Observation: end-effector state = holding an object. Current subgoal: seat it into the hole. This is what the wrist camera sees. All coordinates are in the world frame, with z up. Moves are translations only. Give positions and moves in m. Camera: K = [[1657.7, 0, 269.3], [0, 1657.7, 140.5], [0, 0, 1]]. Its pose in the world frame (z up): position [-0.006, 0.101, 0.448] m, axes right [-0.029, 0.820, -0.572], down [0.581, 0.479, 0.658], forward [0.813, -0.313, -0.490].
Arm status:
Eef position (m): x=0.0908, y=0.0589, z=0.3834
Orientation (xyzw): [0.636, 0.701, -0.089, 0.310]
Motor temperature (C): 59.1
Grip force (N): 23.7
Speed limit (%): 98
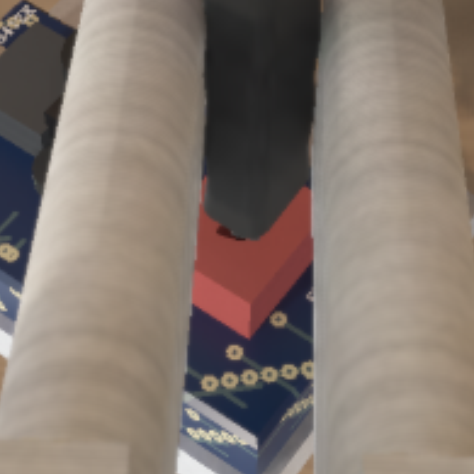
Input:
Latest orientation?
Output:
[0.636, 0.701, -0.089, 0.310]
